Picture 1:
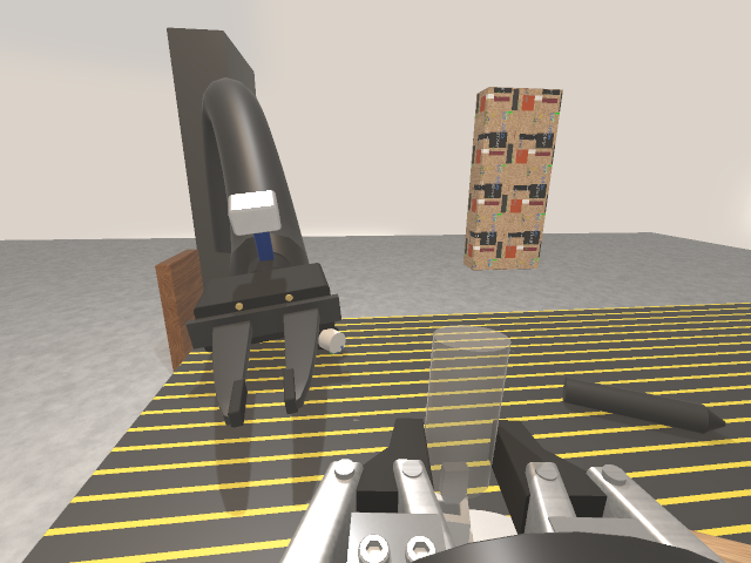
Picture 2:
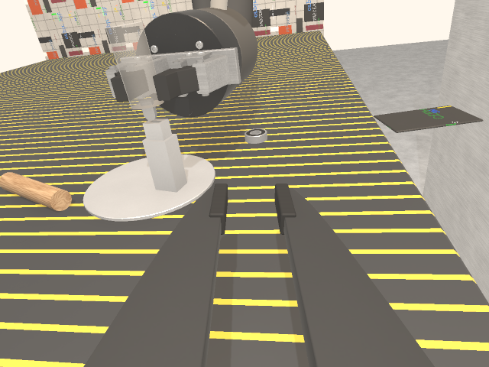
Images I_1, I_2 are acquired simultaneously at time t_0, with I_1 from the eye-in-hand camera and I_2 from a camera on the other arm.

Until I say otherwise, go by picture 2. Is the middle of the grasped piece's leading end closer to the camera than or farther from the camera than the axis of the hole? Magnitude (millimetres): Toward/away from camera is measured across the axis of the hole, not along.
0.0 mm
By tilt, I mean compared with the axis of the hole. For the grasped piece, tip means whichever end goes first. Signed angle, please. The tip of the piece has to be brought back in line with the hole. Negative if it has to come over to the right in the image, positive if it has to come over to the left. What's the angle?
2°
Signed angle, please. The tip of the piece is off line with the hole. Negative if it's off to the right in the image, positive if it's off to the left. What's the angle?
-2°
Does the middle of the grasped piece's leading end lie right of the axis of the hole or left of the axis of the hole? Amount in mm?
left, 1.8 mm
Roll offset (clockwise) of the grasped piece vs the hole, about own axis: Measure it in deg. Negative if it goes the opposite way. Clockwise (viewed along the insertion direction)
-14
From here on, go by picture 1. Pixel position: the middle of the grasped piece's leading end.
[451, 500]
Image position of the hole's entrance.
[446, 507]
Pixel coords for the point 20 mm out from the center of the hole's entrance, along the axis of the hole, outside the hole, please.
[451, 451]
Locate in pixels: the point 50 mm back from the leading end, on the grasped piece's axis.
[470, 345]
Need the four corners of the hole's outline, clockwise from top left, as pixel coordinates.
[433, 499], [459, 503], [460, 514], [433, 511]
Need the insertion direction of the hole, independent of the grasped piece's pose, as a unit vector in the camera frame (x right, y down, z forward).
[-0.01, 0.96, 0.28]
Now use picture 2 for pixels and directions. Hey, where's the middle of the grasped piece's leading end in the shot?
[152, 119]
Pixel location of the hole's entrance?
[155, 121]
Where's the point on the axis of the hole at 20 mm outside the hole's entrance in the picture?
[147, 87]
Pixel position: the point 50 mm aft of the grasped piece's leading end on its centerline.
[125, 29]
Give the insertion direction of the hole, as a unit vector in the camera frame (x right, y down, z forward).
[0.11, 0.87, 0.48]
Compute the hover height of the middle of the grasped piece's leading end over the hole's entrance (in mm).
1.3 mm
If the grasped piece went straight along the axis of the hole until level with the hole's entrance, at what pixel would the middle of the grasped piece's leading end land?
[152, 121]
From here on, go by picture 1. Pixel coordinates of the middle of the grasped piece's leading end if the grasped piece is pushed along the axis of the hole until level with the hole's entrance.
[451, 504]
